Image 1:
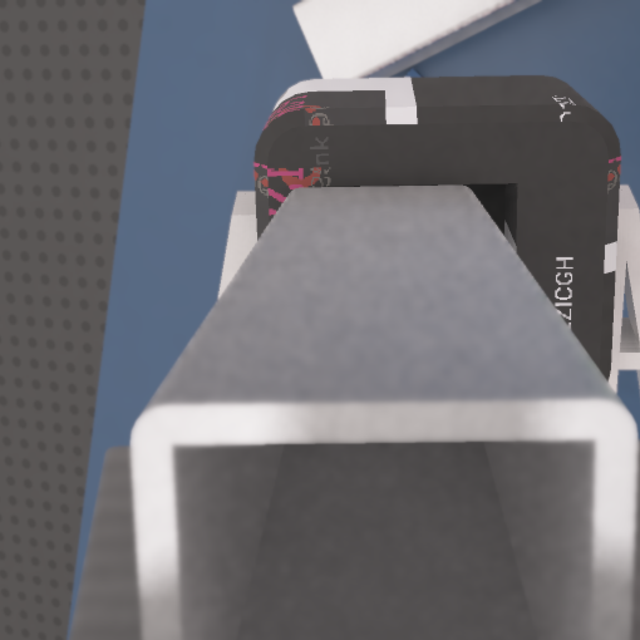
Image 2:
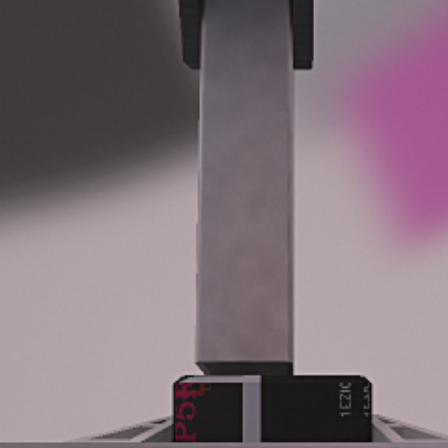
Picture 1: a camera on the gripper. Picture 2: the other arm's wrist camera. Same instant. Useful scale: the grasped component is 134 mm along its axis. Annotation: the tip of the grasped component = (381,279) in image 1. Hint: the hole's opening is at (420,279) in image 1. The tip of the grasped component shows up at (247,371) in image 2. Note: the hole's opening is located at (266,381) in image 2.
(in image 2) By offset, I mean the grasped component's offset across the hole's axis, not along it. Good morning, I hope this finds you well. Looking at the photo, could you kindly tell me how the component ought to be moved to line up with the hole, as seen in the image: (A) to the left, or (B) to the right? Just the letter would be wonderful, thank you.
B
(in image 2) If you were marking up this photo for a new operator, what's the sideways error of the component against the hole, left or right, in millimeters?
Left, 6.3 mm
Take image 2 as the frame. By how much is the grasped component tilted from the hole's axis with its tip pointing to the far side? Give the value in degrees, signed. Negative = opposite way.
-6
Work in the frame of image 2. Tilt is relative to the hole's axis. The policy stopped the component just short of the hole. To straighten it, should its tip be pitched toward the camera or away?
Its tip should be pitched away from the camera.
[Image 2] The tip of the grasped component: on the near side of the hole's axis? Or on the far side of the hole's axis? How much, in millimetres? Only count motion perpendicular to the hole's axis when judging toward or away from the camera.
1.5 mm to the far side
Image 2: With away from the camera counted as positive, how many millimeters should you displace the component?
-1.5 mm
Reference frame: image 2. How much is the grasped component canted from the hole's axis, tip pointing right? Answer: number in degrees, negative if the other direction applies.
0
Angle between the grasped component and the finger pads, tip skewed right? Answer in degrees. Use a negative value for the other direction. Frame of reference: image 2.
0
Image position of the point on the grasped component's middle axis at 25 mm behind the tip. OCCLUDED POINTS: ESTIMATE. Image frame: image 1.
(381,308)
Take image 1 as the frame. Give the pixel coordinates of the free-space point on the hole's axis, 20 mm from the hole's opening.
(424,314)
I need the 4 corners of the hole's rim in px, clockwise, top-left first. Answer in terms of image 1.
(322,186), (517,183), (513,367), (327,370)
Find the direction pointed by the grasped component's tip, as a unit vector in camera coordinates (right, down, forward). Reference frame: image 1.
[0.02, -0.23, 0.97]
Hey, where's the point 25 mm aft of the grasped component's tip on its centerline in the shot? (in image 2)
(248,297)
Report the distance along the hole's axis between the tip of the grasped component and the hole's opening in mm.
3.4 mm
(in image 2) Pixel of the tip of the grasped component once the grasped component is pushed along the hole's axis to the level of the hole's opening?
(247,381)
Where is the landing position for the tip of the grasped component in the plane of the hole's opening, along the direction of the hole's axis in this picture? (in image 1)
(381,273)
